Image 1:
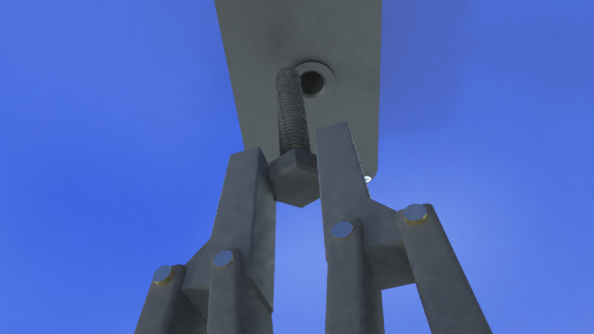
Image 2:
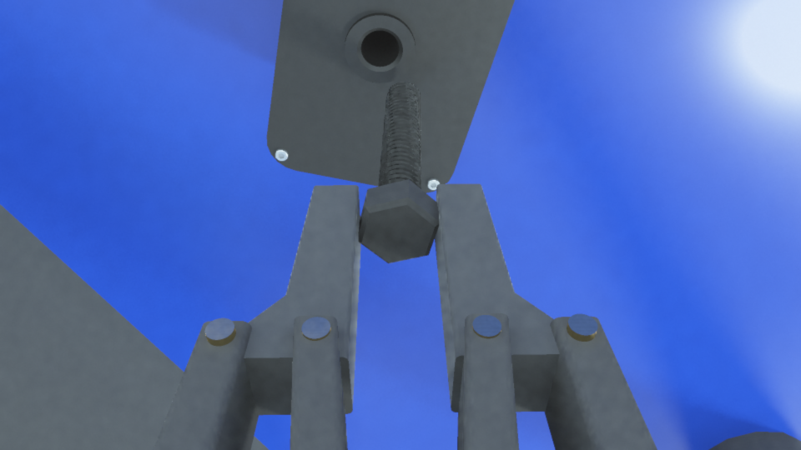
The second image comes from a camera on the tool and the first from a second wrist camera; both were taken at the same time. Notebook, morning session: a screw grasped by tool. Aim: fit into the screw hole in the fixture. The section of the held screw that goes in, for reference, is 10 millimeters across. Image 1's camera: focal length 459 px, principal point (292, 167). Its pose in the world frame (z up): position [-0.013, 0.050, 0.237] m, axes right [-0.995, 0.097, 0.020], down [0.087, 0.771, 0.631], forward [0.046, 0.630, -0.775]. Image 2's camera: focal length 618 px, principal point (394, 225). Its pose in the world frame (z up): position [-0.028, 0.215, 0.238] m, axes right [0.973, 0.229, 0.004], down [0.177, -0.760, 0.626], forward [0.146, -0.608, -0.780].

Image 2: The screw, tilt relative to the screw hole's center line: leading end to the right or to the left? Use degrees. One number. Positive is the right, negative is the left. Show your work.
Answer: Leading end at (403, 96)
50 mm back along its center line: (399, 195)
If it were straight, that would be at (406, 199)
The difference has a component of 7.5 px to the left
At about 4.46 px/mm, that's 7.5 / 4.46 = 1.7 mm
Its tail end leans asin(1.7 / 50) = 2° that way, so its leading end points to the right
So: 2
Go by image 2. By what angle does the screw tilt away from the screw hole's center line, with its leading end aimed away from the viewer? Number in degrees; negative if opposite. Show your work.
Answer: Leading end at (403, 96)
50 mm back along its center line: (399, 195)
If it were straight, that would be at (406, 199)
The difference has a component of 4.1 px toward the viewer
At about 3.6 px/mm, that's 4.1 / 3.6 = 1.1 mm
Its tail end leans asin(1.1 / 50) = 1° that way, so its leading end points away from the viewer
So: 1
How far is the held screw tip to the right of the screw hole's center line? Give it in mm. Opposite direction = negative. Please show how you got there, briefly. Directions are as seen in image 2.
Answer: Leading end at (403, 96), screw hole at (380, 50)
Gap along the axis ≈ 8.3 mm
Pushed straight in, it lands at (403, 83)
Its miss has a component of 23.2 px to the right
Scale that way ≈ 3.41 px/mm
Offset = 23.2 / 3.41 = 6.8 mm
So: 6.8
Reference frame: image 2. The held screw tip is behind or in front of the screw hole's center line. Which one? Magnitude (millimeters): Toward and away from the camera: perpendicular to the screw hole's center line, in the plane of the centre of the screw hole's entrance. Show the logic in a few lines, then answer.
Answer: Image 2: leading end at (403, 96), screw hole at (380, 50)
Image 1: leading end at (287, 77), screw hole at (311, 84)
Let g be the gap along the axis, d the offset away from image 2's camera, and s the offset to the right in image 2
s ≈ 6.8 mm
In image 2 it looks 12.5 mm out along the axis: 0.39 g + 0.92 d - 0.04 s = 12.5
In image 1 it looks -3.6 mm out along the axis: 0.49 g - 0.85 d + 0.18 s = -3.6
Solving: g = 8.2 mm, d = 10.4 mm
So: Behind, 10.4 mm
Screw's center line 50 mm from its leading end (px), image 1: (295, 157)
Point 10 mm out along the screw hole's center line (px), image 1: (312, 96)
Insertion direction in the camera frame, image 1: [-0.02, -0.63, 0.78]
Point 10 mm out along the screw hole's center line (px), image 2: (379, 65)
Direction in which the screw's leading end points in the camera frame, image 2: [0.03, -0.61, 0.79]
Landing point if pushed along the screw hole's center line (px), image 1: (287, 68)
